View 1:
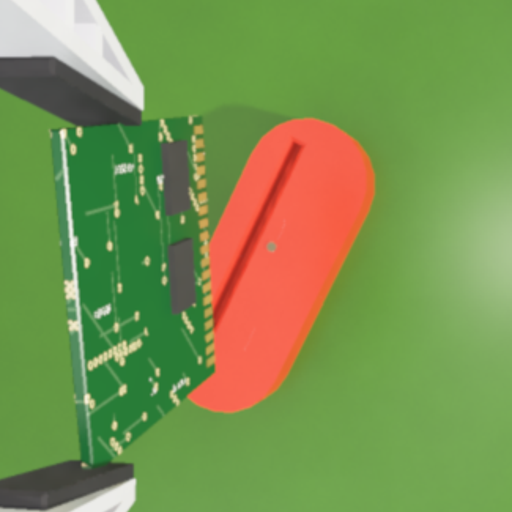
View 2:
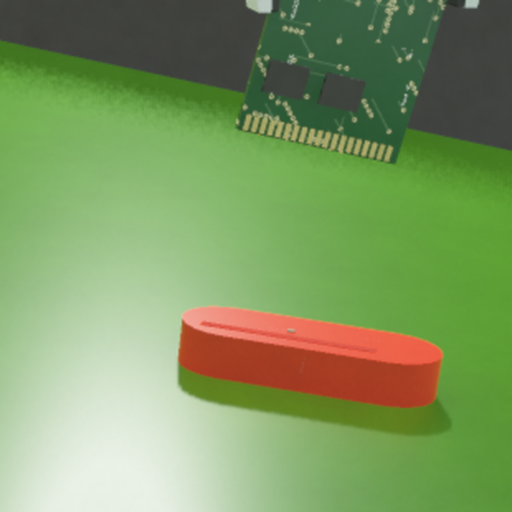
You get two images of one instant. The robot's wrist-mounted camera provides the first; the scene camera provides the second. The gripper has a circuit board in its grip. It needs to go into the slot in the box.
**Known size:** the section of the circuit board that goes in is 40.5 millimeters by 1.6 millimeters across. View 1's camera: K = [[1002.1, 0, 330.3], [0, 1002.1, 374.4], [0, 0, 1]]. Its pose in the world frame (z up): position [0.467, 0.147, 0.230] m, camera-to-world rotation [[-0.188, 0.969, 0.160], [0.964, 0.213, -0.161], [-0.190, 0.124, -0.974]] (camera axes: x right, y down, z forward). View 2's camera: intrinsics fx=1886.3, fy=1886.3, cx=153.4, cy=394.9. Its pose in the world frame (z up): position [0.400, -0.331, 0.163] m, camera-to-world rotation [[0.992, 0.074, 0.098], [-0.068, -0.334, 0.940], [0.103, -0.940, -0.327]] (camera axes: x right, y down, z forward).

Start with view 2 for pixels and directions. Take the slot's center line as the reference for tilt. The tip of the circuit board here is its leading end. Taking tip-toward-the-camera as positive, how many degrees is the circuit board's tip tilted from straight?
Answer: 1.6 degrees
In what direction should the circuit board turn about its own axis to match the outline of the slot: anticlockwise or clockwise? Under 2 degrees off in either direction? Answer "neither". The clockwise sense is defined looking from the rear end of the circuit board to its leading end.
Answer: clockwise
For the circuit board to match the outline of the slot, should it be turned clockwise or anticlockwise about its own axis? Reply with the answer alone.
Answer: clockwise
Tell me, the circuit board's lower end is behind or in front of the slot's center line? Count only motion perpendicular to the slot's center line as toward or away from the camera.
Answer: behind
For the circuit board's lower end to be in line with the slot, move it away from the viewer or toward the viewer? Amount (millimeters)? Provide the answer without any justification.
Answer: toward, 5.3 mm
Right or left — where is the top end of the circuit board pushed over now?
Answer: It is pushed over to the right.
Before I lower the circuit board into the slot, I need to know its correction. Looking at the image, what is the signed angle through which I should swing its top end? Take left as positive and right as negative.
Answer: 9.0°
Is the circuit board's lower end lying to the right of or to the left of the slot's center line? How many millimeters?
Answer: right, 0.5 mm
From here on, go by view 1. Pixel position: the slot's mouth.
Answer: (252, 236)
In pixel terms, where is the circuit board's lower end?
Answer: (204, 248)
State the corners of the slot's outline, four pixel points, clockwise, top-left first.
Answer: (291, 140), (301, 145), (213, 328), (204, 323)
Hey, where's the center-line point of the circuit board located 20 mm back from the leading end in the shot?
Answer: (156, 271)
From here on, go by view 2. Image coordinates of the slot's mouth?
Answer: (288, 337)
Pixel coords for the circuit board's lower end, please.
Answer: (316, 146)
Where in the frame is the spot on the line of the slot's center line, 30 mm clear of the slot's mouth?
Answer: (304, 214)
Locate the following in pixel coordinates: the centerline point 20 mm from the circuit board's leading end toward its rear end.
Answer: (340, 63)
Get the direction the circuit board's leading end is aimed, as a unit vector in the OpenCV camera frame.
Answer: [-0.26, 0.92, 0.31]
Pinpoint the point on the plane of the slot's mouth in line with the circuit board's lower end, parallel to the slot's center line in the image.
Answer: (291, 331)
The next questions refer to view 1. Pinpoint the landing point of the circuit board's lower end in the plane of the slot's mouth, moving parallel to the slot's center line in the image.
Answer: (274, 248)
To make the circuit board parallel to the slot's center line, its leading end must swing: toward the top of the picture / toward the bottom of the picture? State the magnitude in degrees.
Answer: down, 8.9 degrees
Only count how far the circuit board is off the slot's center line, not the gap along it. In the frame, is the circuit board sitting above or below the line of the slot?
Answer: Below
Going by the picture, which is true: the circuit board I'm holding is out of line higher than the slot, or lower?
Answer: lower
